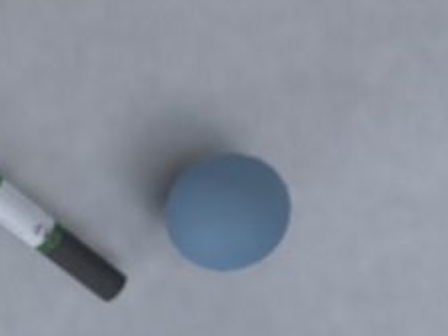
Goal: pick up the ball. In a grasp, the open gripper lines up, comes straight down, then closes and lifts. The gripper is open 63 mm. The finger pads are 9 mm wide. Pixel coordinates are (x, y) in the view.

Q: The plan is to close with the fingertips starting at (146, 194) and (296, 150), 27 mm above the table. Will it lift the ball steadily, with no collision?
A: No.
